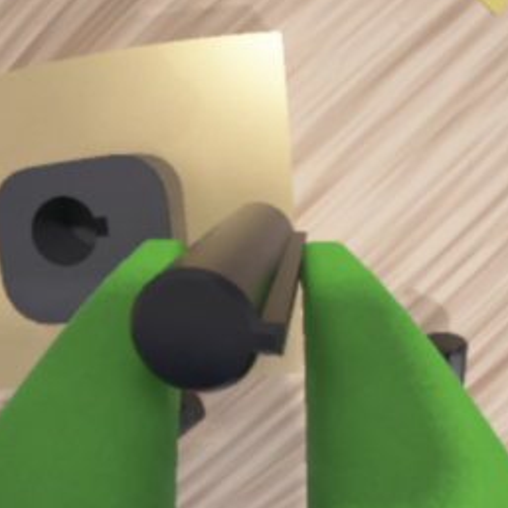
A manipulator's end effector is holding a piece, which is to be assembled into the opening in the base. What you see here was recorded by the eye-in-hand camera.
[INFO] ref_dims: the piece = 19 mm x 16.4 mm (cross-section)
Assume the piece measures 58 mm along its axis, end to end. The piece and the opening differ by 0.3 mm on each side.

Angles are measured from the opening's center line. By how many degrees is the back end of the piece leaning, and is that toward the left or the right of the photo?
9°, toward the left.
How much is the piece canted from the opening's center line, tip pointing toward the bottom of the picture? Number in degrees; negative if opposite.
-2
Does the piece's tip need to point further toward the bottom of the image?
Yes
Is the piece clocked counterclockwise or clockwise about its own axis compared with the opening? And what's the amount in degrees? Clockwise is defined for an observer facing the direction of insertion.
5 deg clockwise
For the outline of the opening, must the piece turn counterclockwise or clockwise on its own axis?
counterclockwise
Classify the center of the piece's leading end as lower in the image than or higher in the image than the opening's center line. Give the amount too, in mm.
1.7 mm lower
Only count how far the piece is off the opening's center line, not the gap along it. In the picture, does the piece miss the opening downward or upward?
It misses downward in the picture.
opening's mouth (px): (63, 231)
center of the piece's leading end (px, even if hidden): (258, 237)
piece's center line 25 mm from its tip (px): (239, 265)
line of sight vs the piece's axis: 14 deg
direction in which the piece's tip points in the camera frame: [0.18, -0.32, 0.93]
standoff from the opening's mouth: 1.4 mm
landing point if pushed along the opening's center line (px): (258, 236)
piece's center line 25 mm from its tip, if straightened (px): (262, 260)
